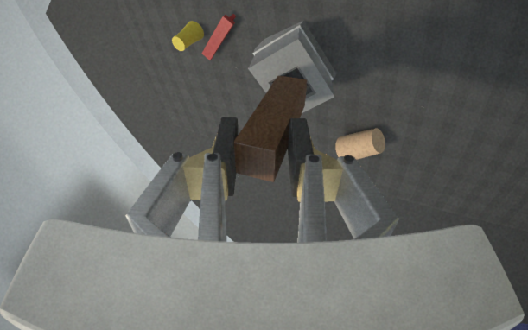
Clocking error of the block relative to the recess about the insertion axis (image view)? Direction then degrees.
CW 35 deg
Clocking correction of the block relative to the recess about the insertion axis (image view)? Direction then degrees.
CCW 35 deg
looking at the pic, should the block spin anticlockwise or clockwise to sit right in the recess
anticlockwise
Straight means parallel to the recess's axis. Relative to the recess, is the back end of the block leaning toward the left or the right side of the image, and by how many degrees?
Toward the left side, 11 degrees
